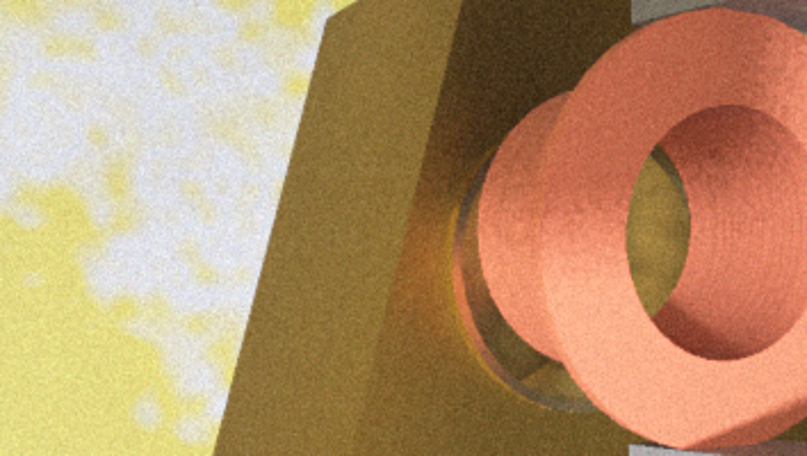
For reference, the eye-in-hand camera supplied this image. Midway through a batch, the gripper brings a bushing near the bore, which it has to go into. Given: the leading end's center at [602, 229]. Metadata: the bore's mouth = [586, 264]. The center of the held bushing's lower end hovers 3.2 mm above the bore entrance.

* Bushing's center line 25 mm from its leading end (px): [732, 234]
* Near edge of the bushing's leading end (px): [478, 238]
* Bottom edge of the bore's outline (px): [597, 400]
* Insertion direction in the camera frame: [-0.53, -0.02, 0.85]
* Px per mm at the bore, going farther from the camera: 6.9
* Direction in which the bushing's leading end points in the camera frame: [-0.53, -0.10, 0.85]
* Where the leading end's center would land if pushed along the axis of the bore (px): [588, 230]
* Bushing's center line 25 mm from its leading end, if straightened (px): [733, 215]
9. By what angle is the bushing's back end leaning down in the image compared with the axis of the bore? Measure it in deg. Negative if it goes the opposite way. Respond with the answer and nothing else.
+4
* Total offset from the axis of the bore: 4.2 mm
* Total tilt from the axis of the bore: 4 degrees
